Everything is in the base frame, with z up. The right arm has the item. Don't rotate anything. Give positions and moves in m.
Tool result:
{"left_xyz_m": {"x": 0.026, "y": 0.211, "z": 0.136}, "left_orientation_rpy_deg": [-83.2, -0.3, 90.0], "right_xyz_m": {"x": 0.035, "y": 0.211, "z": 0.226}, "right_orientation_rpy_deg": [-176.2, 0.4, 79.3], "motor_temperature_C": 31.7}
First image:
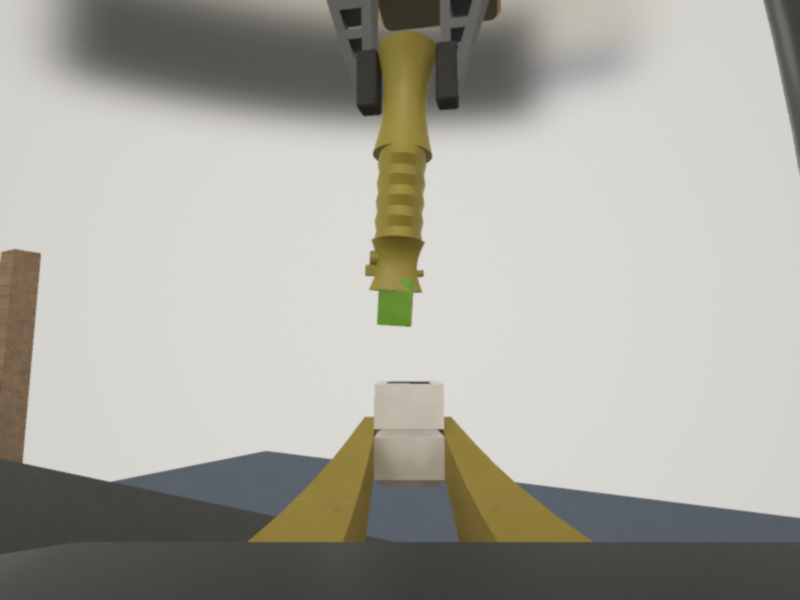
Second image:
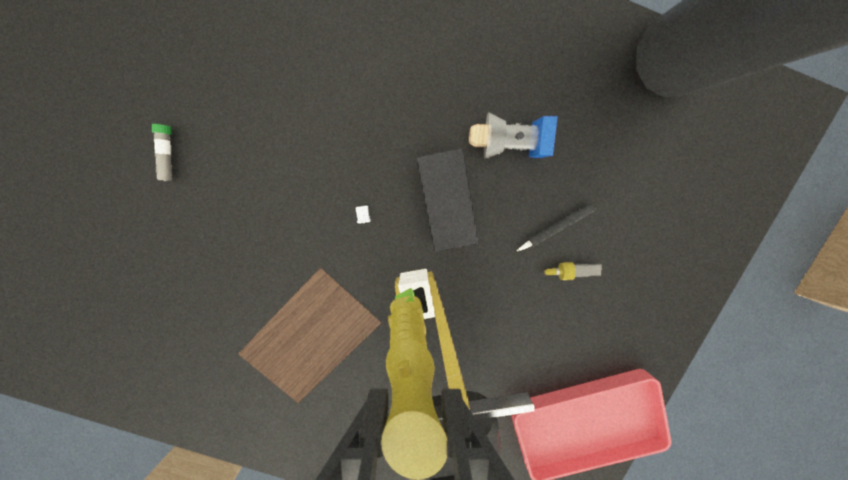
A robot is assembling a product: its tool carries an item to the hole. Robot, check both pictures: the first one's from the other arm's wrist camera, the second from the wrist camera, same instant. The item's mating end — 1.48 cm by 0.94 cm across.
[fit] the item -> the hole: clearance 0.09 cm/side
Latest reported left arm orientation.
[-83.2, -0.3, 90.0]

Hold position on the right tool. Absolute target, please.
{"x": 0.035, "y": 0.211, "z": 0.226}
